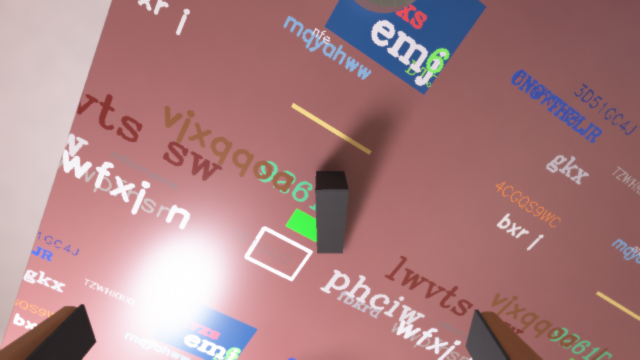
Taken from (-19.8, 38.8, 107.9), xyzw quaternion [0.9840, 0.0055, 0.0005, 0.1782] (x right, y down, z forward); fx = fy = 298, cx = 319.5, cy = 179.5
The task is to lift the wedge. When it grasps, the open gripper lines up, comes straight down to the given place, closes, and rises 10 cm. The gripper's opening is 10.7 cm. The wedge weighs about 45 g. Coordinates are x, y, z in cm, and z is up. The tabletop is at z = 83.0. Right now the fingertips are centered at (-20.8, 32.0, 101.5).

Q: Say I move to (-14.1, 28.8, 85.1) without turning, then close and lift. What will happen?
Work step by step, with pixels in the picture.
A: Open fingertips: (323, 196) and (451, 198)
Their height above the table: 2.1 cm
Way in: a finger hits the wedge at (322, 198).
Answer: A finger hits the wedge on the way in.
